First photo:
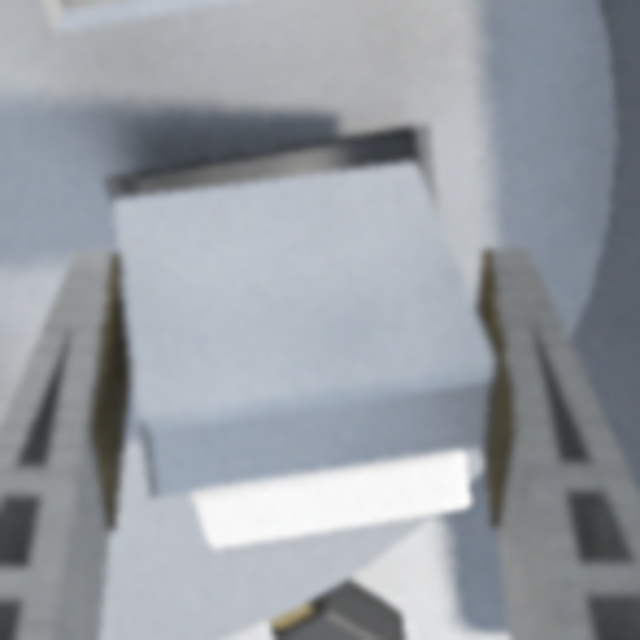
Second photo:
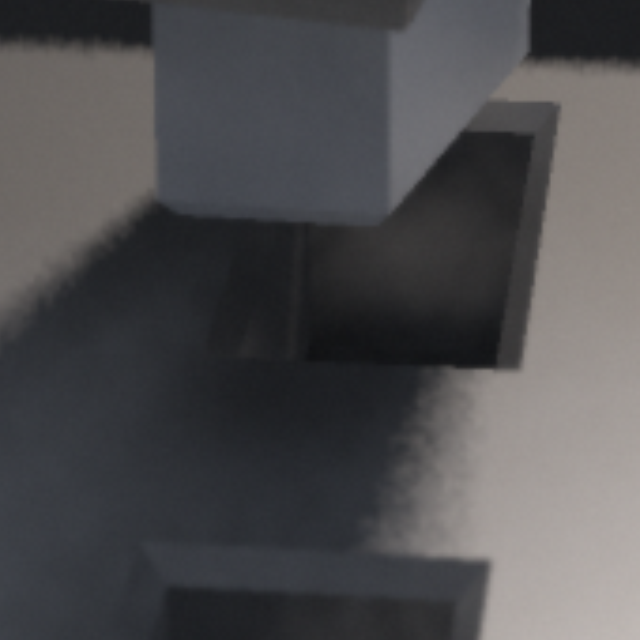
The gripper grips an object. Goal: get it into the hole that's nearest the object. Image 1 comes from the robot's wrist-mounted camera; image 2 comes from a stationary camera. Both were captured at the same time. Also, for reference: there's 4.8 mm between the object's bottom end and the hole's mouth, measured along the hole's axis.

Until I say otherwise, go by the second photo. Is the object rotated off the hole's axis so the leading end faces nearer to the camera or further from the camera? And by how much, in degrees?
nearer, 6 deg
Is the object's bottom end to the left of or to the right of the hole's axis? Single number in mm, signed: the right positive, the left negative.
-2.1
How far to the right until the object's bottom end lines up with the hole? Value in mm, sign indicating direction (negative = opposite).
2.1
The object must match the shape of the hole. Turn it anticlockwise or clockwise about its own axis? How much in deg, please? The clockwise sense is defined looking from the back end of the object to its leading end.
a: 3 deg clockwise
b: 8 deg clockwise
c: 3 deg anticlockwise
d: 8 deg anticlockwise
d
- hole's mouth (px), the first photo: (275, 198)
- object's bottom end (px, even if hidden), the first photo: (266, 215)
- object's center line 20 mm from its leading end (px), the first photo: (298, 342)
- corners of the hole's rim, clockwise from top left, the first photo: (116, 183), (417, 132), (427, 212), (141, 260)
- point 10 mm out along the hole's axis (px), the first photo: (281, 258)
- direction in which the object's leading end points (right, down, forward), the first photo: [-0.18, -0.62, 0.77]
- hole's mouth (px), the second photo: (395, 219)
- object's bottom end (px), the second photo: (355, 137)
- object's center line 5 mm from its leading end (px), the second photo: (355, 42)
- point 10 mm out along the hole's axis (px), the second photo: (397, 36)
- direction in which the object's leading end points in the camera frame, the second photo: [0.01, 0.95, 0.31]
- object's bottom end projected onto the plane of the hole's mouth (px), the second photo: (354, 224)
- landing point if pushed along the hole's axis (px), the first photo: (264, 187)
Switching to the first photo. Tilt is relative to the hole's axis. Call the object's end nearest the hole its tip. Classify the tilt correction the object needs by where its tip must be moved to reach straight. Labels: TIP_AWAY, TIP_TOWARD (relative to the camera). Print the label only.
TIP_TOWARD
